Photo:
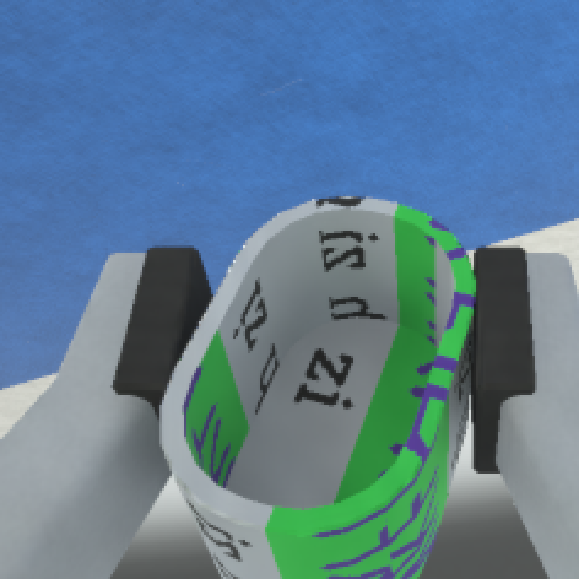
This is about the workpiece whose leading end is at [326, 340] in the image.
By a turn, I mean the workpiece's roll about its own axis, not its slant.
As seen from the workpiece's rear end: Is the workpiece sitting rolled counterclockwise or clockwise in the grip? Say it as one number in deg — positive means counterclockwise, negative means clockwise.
+16

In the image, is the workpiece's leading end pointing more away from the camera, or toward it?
Toward
